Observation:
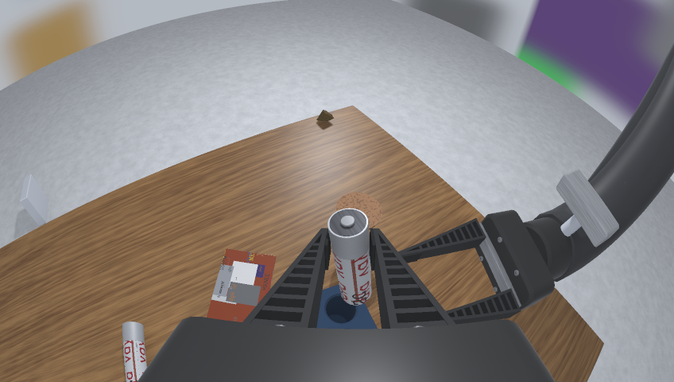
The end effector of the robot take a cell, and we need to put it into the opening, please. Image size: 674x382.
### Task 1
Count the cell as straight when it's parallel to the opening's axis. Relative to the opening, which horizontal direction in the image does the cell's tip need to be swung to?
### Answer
Left
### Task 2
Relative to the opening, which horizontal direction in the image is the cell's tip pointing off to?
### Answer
Right
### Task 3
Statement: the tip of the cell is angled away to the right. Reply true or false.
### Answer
true
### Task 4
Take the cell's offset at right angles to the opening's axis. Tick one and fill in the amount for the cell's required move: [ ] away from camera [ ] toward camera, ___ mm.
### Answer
Toward camera, 6.6 mm
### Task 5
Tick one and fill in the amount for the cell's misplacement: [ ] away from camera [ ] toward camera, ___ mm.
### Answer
Away from camera, 6.6 mm
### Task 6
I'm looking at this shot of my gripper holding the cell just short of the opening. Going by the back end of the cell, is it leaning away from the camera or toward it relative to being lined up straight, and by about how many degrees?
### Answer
Away from the camera, 3°
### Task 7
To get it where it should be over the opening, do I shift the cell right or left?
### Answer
left
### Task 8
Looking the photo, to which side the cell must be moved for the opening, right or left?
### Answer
Left
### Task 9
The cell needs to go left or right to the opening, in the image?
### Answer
Left
